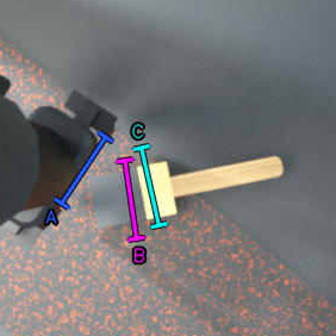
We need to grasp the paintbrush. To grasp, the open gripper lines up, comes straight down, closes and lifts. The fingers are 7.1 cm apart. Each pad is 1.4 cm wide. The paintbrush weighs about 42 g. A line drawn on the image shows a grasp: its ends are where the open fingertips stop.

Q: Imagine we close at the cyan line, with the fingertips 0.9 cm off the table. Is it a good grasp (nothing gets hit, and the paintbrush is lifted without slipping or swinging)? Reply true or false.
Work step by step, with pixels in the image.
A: Open fingertips: [141, 147] and [158, 225]
Way in: clear.
The fingers overlap it by 0.4 cm from their tips.
Width at the pads: 4.6 cm
Once gripped, the pads press on it head-on.
Weight: about 42 g
Center of mass: [168, 187], 1.6 cm horizontally from the middle of where it's gripped
The pads can hold that.
Answer: true
